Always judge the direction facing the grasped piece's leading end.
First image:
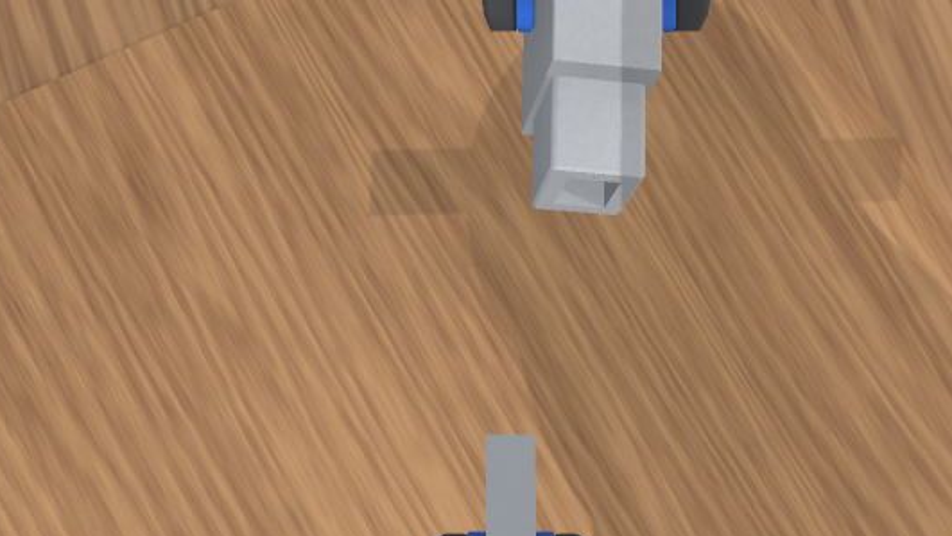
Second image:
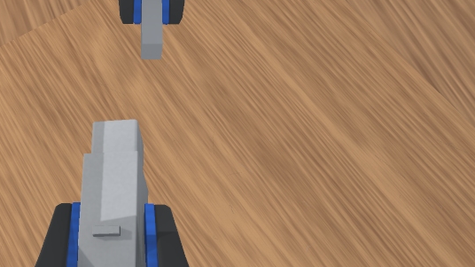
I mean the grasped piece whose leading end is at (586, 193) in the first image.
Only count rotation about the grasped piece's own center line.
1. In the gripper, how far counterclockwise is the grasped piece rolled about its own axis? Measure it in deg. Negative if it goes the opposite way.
-10
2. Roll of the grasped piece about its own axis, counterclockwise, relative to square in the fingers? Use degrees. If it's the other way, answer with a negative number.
-10
